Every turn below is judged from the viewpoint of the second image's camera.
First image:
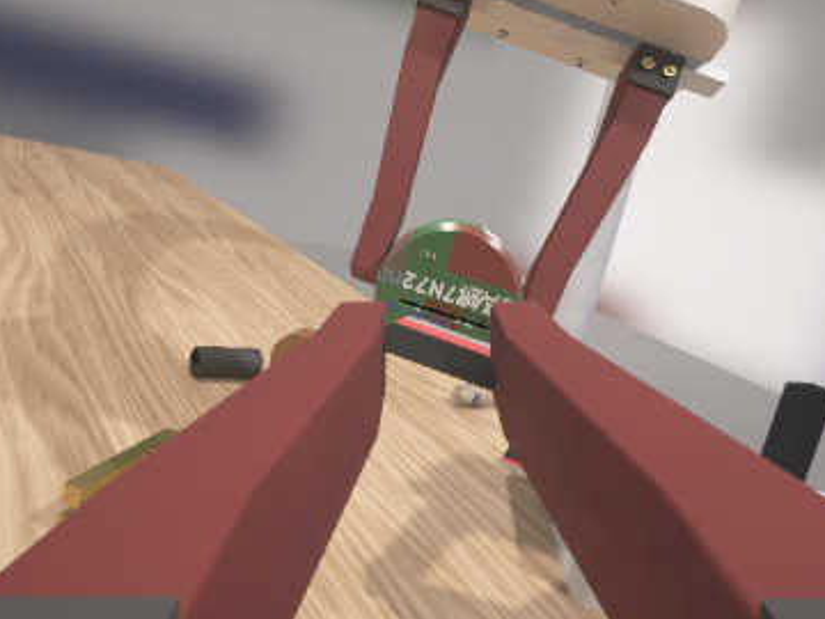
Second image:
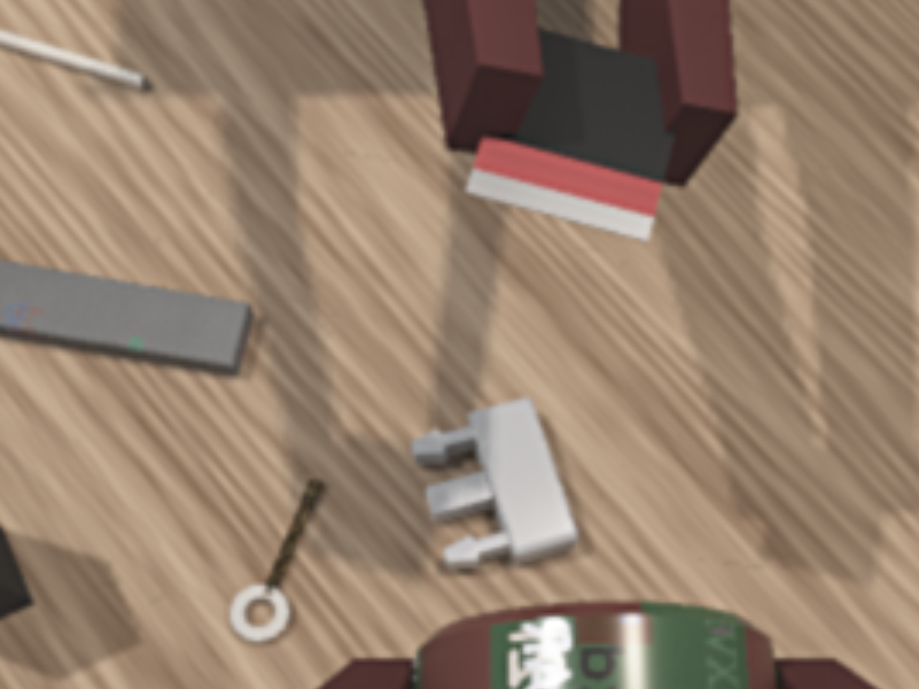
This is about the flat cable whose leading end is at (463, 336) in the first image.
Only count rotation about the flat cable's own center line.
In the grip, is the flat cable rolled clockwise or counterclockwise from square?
Counterclockwise

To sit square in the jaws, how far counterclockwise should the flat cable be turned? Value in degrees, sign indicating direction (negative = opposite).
-16

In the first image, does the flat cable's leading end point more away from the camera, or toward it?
Away
